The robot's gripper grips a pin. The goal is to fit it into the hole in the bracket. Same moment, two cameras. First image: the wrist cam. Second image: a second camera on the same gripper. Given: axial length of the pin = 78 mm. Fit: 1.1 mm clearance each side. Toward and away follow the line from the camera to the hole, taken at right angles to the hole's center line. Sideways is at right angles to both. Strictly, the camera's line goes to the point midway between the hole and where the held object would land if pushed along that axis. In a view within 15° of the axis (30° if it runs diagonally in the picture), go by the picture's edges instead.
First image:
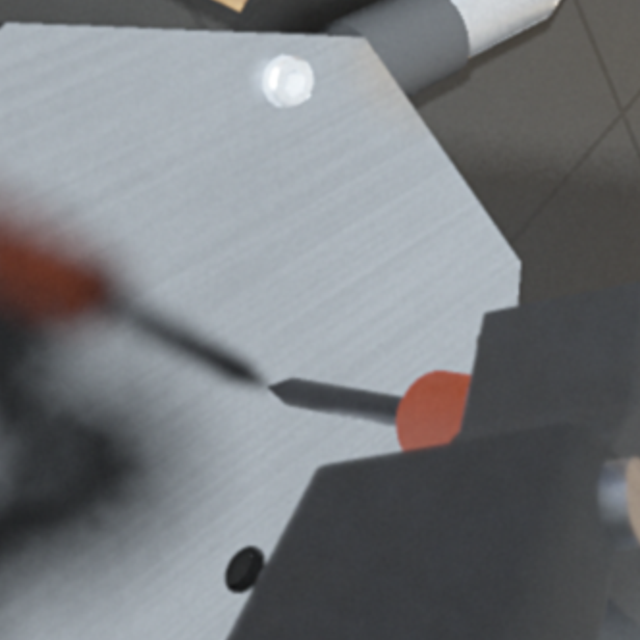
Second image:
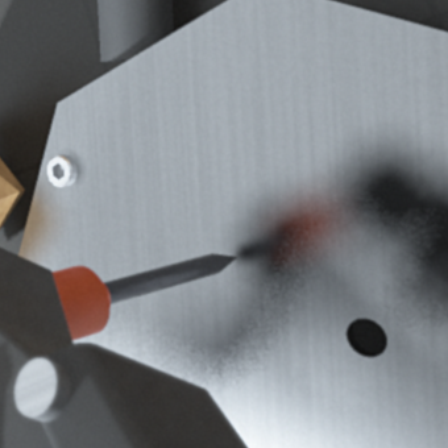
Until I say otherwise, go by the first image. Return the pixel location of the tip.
[269, 387]
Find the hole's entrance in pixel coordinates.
[245, 569]
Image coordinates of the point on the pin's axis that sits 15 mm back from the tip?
[350, 402]
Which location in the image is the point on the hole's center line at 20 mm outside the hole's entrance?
[370, 636]
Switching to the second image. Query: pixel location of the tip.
[235, 257]
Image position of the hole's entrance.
[366, 337]
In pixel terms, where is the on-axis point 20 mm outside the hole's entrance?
[295, 377]
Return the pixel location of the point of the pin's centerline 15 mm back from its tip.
[161, 278]
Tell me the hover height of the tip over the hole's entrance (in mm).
0 mm
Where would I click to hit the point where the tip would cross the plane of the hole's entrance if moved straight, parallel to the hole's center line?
[235, 257]
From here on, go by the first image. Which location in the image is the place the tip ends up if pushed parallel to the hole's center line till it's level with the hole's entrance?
[268, 387]
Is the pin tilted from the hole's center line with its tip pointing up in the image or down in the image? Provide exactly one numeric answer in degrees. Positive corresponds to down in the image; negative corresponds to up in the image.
4.5
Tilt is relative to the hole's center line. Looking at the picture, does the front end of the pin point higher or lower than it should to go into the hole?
lower
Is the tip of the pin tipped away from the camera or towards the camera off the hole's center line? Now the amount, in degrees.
away, 10.1°
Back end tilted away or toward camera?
toward
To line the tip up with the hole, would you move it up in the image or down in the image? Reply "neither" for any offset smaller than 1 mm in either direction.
down
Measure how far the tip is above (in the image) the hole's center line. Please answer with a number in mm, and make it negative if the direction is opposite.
18
